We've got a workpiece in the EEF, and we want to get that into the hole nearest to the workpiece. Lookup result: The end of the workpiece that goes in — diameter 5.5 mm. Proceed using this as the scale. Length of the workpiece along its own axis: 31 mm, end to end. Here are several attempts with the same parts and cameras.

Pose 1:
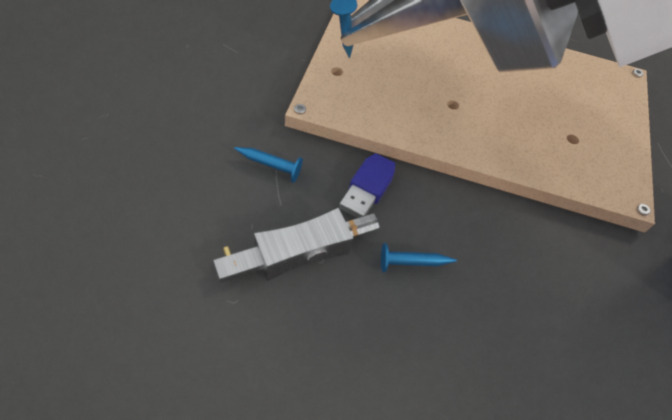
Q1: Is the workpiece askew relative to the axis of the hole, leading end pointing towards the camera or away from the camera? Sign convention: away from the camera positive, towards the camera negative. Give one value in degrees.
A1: +4
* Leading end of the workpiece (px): (349, 57)

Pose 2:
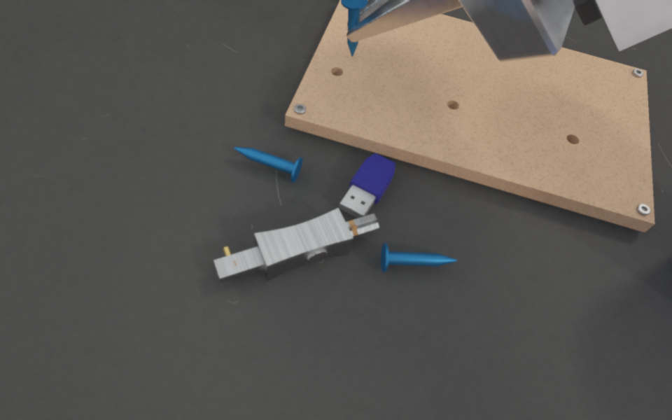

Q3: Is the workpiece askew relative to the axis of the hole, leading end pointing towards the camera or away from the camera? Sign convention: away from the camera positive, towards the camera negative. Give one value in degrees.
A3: -1
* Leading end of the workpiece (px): (352, 56)

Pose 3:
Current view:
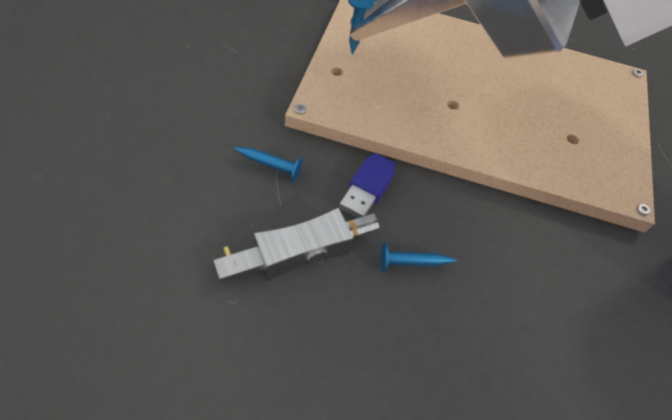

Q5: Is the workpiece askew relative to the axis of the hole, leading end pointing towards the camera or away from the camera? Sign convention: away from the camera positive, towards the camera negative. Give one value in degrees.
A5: 0
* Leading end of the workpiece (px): (352, 54)

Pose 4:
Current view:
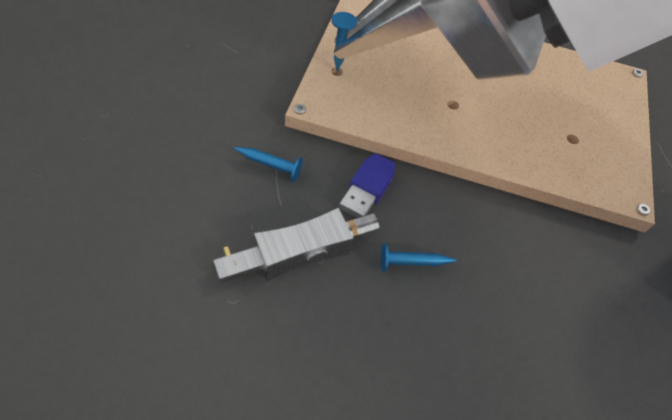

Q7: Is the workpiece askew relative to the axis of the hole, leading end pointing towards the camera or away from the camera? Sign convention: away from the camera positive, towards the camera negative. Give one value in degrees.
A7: 0
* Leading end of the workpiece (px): (337, 71)

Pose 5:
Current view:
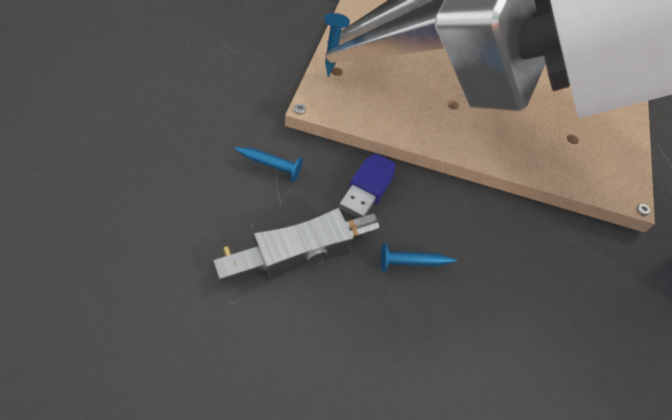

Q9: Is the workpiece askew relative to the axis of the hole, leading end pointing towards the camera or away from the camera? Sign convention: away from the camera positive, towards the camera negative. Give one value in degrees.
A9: -10
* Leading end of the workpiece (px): (328, 77)

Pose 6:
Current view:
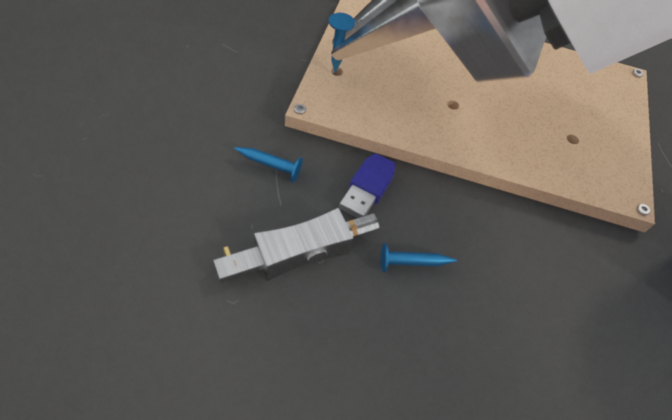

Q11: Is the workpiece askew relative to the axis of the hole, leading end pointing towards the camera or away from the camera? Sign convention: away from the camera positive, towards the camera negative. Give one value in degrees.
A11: 0
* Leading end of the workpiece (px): (334, 72)
